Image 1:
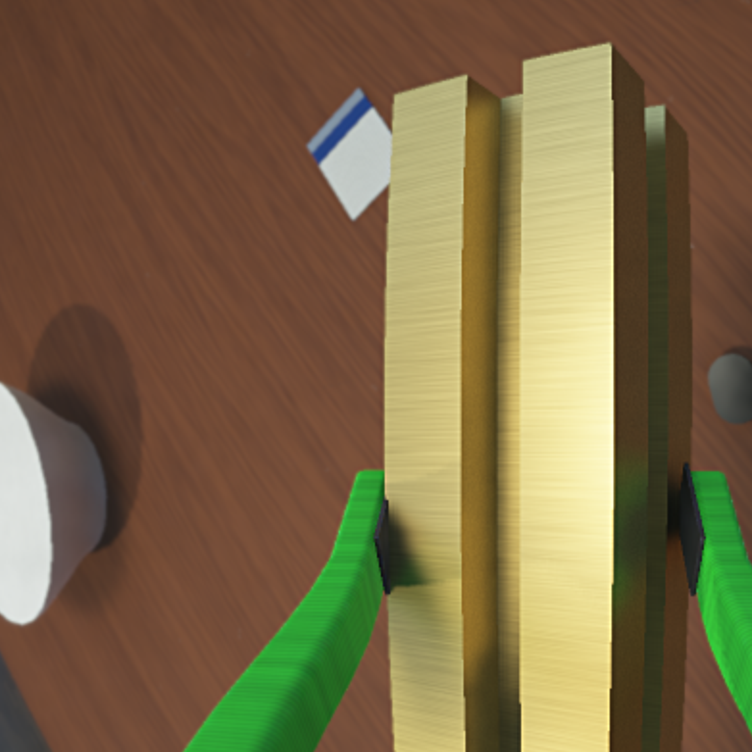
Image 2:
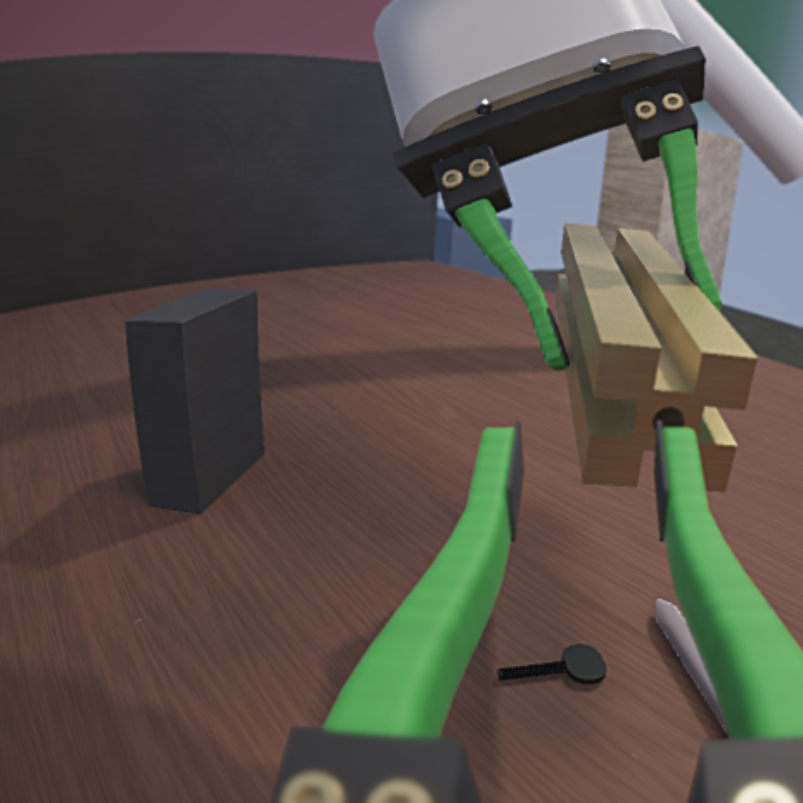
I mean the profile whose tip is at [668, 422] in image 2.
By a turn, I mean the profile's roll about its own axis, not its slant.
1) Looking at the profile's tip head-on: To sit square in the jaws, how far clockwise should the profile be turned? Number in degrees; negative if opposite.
-26.0
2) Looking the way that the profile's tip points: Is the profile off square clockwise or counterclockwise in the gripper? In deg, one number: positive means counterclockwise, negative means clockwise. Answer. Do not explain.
26.0
